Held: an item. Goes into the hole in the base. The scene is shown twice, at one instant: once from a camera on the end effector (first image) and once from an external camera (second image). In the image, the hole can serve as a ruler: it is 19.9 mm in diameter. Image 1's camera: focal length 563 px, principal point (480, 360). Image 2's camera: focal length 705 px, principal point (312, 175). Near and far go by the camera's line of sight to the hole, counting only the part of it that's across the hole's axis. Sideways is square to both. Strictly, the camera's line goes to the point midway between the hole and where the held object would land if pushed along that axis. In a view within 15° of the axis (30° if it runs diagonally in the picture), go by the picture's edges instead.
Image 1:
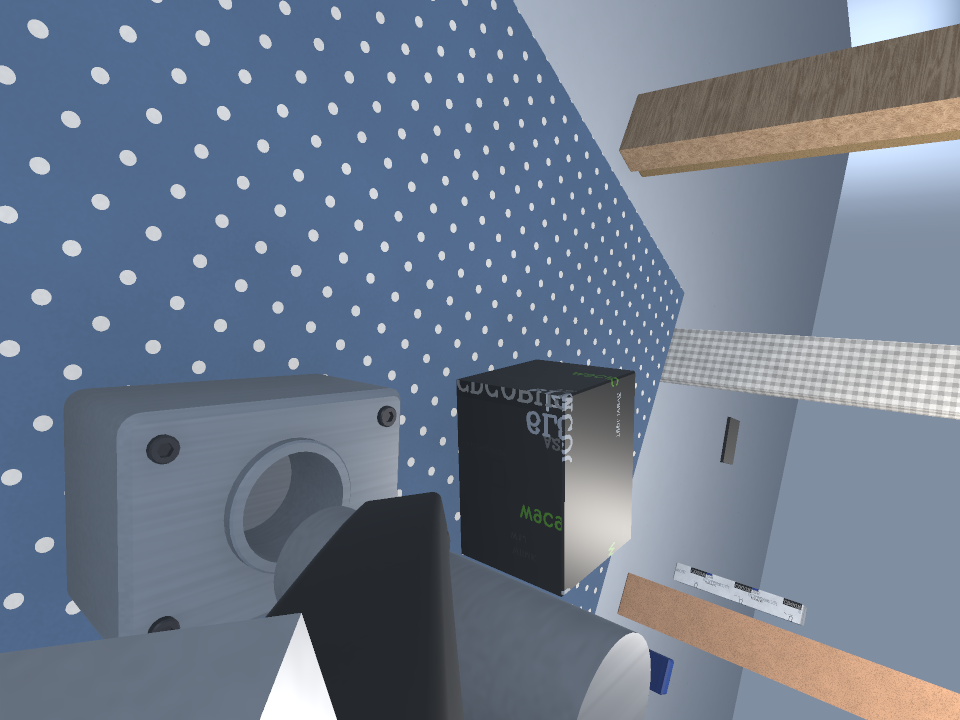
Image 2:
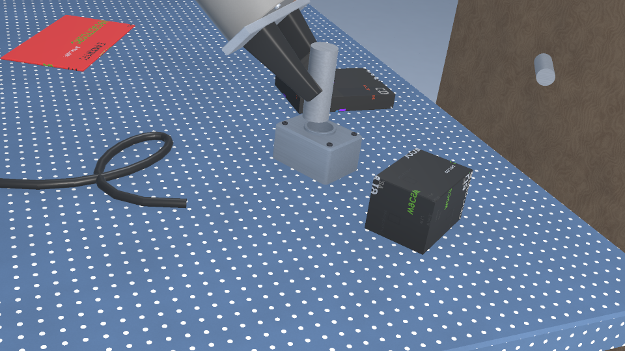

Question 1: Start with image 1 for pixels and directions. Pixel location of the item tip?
(326, 562)

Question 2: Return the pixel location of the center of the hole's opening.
(296, 506)

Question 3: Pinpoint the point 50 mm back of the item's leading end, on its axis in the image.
(587, 709)

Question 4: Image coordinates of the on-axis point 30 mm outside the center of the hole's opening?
(410, 561)

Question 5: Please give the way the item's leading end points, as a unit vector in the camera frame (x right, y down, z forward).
[-0.76, -0.10, 0.64]

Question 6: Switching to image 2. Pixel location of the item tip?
(315, 116)

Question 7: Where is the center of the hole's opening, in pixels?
(320, 126)

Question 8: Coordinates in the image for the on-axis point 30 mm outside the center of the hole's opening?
(325, 88)

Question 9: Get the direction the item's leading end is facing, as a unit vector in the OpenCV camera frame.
[-0.12, 0.87, 0.48]

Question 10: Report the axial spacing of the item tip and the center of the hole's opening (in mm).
9 mm

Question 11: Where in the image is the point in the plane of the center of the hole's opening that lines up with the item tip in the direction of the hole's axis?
(314, 128)

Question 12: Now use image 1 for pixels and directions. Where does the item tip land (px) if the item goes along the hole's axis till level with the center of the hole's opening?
(296, 545)

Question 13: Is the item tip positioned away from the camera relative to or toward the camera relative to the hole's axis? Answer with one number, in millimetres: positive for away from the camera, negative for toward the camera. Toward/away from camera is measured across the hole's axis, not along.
4

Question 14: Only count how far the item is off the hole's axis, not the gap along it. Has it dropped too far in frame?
Yes

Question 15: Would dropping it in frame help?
No

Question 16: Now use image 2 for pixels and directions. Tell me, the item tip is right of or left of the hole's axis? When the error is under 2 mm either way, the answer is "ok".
Left
